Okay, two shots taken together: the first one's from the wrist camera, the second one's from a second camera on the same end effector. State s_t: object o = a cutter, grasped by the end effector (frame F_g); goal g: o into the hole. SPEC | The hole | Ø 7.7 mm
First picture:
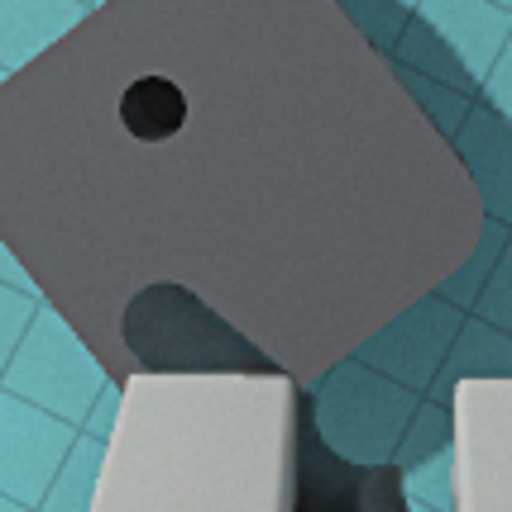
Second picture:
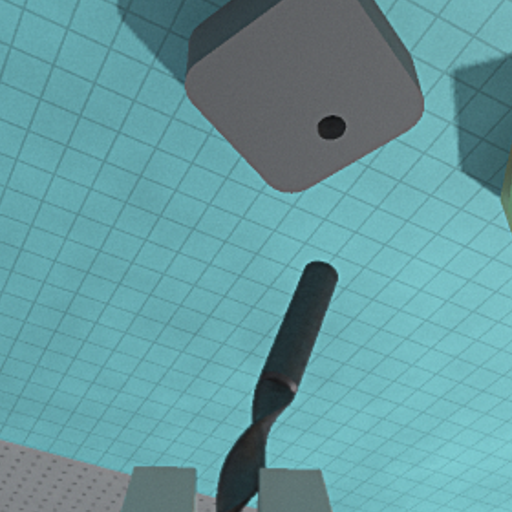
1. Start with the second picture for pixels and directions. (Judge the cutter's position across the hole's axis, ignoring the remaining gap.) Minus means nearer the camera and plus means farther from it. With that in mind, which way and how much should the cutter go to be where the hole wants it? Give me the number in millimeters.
+13.1 mm
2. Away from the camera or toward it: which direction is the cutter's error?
Toward the camera.
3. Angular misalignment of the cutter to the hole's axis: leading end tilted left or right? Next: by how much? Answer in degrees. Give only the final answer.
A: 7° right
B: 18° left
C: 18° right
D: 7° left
C
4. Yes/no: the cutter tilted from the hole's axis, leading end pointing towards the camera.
No
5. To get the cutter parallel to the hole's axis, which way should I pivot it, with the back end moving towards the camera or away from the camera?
Away
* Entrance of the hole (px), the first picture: [153, 108]
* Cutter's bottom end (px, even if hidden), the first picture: [161, 321]
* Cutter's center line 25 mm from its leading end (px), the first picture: [237, 393]
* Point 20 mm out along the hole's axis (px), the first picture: [132, 126]
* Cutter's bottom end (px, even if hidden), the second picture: [322, 272]
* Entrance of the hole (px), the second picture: [331, 127]
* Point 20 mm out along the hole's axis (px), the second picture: [337, 174]
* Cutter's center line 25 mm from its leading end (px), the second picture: [285, 364]
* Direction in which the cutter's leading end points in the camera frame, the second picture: [0.34, -0.68, 0.64]
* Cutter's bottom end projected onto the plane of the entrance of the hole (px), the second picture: [303, 88]
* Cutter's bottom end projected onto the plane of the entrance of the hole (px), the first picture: [222, 209]
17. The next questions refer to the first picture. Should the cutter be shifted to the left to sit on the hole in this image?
Yes
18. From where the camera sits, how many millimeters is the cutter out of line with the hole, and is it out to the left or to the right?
8.1 mm, to the right
